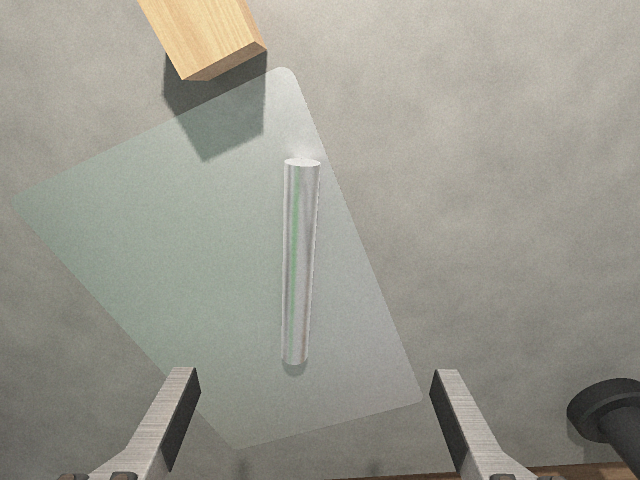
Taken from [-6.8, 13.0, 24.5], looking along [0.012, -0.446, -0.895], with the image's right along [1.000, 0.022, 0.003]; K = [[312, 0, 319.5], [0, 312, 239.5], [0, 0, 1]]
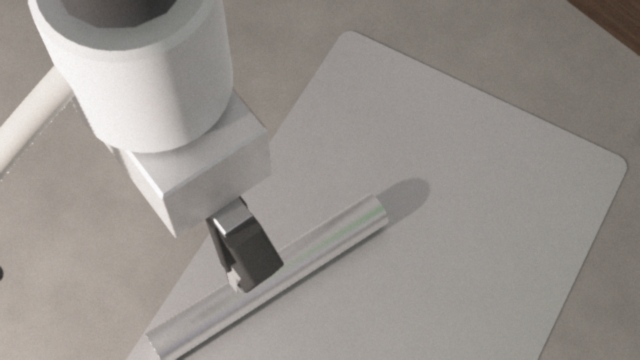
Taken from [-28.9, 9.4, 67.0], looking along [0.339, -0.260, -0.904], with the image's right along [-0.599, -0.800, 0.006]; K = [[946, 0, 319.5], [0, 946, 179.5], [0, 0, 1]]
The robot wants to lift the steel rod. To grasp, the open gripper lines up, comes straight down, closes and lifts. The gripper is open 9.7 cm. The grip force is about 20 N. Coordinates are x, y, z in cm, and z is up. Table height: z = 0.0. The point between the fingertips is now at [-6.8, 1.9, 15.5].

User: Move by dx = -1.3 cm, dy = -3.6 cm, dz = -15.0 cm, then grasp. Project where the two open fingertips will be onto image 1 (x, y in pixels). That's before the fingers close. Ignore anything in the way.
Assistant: [247, 265] and [356, 266]

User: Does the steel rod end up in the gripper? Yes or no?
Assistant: Yes
